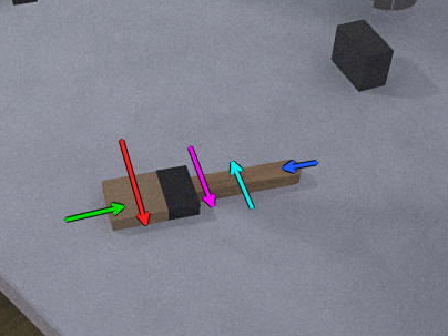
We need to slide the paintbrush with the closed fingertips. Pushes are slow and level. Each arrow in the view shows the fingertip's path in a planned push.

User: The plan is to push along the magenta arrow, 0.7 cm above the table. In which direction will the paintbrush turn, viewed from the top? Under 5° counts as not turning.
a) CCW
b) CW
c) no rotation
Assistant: b
